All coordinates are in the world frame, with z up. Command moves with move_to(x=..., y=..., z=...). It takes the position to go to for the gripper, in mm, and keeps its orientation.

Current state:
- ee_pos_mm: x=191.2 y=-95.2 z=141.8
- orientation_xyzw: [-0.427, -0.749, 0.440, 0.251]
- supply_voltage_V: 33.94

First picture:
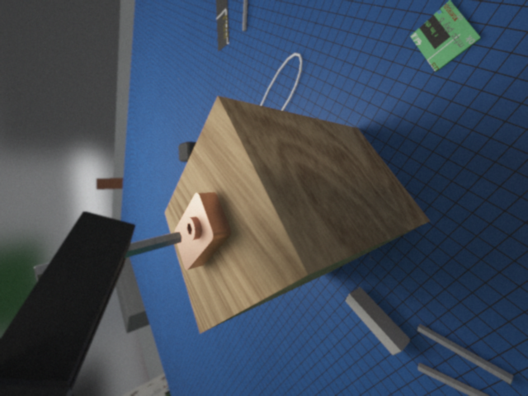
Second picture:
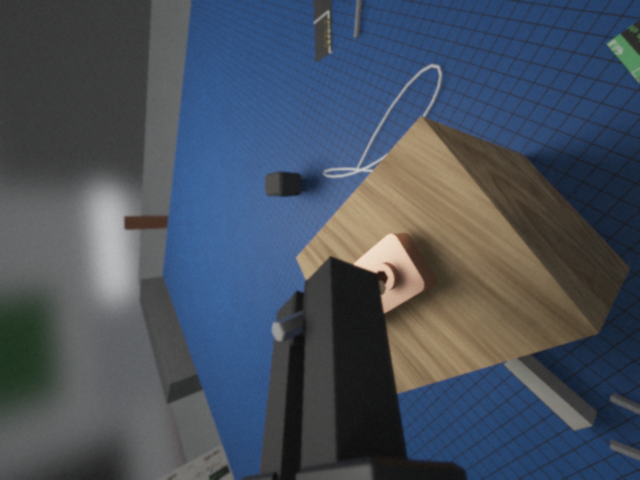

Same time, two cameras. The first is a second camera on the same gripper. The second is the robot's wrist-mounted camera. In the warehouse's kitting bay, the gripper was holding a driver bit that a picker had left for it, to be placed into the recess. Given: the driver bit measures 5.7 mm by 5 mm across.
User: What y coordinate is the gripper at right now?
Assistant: -95.2 mm

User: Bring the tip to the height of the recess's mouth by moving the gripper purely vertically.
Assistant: move_to(x=191.2, y=-95.2, z=135.2)
